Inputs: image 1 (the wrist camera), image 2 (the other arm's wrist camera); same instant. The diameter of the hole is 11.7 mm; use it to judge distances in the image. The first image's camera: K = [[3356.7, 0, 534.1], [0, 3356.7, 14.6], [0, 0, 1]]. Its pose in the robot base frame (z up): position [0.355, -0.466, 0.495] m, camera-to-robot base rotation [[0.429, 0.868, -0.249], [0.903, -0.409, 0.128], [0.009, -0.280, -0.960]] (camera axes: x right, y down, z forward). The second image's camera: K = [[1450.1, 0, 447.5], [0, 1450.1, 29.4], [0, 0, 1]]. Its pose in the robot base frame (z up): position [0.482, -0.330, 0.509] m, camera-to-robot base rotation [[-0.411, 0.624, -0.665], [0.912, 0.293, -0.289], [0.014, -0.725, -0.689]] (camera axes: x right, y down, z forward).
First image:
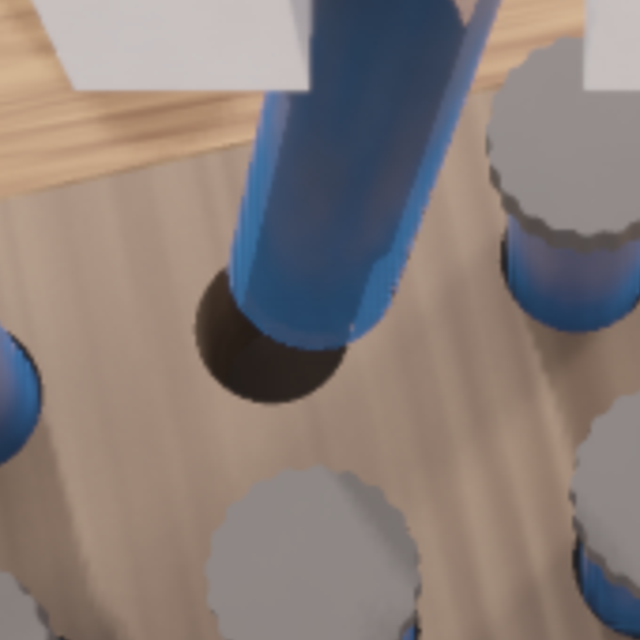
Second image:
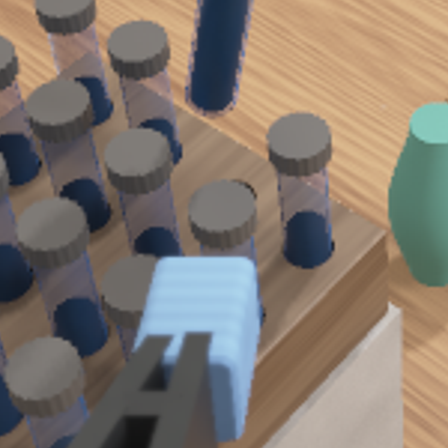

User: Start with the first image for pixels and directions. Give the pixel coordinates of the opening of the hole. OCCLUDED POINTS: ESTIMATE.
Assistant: [272, 326]
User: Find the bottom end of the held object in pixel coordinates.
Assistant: [312, 273]
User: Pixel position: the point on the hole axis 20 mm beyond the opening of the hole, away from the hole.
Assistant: [253, 270]
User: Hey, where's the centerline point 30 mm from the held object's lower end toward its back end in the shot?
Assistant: [366, 88]
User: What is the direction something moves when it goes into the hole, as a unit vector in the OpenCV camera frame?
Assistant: [-0.01, 0.28, 0.96]
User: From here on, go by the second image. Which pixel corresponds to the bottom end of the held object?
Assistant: [210, 99]
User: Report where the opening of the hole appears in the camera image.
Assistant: [231, 199]
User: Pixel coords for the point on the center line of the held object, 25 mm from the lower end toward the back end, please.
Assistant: [223, 16]
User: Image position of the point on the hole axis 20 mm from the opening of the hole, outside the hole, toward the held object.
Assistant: [223, 140]
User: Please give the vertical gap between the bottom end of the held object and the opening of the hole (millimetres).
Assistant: 40.2 mm
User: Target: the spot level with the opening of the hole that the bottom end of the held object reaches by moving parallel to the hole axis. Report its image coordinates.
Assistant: [227, 222]
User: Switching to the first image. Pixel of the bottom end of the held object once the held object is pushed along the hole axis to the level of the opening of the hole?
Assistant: [342, 385]
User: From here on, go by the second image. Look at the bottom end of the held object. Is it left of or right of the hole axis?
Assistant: Left
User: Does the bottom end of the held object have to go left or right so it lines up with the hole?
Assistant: Right
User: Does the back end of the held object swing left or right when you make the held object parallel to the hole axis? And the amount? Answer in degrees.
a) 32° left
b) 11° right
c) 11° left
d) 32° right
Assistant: c
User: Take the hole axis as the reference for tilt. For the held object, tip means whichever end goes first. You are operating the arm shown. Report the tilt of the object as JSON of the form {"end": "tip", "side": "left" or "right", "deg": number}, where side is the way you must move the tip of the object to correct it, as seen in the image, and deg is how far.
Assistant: {"end": "tip", "side": "right", "deg": 11}
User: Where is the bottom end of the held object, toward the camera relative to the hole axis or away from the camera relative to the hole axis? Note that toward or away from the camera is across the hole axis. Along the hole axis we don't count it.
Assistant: Toward
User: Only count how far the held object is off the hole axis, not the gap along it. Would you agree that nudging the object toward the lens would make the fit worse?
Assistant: Yes
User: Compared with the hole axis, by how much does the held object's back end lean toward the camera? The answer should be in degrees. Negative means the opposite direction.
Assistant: 4
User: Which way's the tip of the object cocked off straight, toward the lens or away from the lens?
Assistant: Away
